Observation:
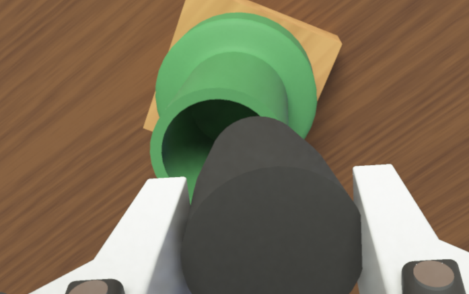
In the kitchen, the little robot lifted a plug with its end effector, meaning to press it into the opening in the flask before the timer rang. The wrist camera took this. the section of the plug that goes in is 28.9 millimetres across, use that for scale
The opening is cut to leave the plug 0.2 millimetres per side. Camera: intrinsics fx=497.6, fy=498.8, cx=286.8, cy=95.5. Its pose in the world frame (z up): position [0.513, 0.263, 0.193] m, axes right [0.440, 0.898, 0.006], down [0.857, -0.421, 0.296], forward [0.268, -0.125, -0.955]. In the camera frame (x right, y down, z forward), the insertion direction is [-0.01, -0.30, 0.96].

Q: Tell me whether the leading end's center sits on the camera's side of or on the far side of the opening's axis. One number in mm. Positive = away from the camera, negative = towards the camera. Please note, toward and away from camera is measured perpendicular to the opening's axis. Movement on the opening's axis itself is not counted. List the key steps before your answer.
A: Leading end at (257, 162), opening at (219, 154)
Gap along the axis ≈ 5.3 mm
Pushed straight in, it lands at (258, 153)
Its miss has a component of 8.9 px towards the camera
Scale that way ≈ 3.66 px/mm
Offset = 8.9 / 3.66 = 2.4 mm
Answer: -2.4
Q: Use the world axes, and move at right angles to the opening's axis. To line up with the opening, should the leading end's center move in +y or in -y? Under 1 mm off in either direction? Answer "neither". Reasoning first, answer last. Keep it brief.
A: Move right ≈ -9.6 mm, along [0.63, 0.78, 0.00]
Move away from the camera ≈ 2.4 mm, along [0.78, -0.63, 0.00]
y: -9.6 × 0.78 + 2.4 × -0.63 = -9.0 mm
Answer: -y
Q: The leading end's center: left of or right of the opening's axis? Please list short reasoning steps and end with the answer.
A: Leading end at (257, 162), opening at (219, 154)
Gap along the axis ≈ 5.3 mm
Pushed straight in, it lands at (258, 153)
Its miss has a component of 38.2 px right
Scale that way ≈ 3.98 px/mm
Offset = 38.2 / 3.98 = 9.6 mm
Answer: right
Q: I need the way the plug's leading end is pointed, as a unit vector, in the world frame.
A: [-0.01, -0.14, -0.99]
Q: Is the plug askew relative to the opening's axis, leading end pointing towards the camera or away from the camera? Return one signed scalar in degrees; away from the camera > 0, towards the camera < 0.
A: +4
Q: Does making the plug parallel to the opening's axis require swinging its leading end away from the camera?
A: no
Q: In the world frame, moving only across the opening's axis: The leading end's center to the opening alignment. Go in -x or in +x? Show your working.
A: Move right ≈ -9.6 mm, along [0.63, 0.78, 0.00]
Move away from the camera ≈ 2.4 mm, along [0.78, -0.63, 0.00]
x: -9.6 × 0.63 + 2.4 × 0.78 = -4.2 mm
Answer: -x
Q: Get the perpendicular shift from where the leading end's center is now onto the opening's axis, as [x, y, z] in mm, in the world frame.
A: [-4.1, -9.0, 0.0]
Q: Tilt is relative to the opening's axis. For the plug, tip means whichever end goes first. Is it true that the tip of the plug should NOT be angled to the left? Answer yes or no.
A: yes
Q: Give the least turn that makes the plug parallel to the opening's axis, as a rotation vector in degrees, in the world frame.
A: [8, -1, 0]
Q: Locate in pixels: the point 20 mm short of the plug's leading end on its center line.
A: (265, 199)
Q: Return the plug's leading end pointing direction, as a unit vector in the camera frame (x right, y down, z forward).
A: [-0.13, -0.24, 0.96]
